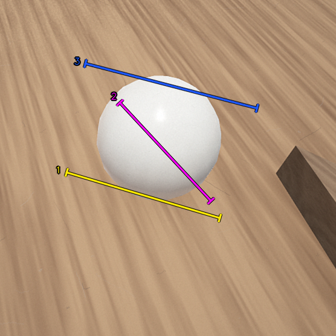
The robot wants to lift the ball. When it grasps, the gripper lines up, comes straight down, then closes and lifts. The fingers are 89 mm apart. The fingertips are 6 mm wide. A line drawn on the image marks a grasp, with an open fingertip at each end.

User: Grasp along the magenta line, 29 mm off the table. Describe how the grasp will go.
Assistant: It's held firmly, and lifts cleanly.
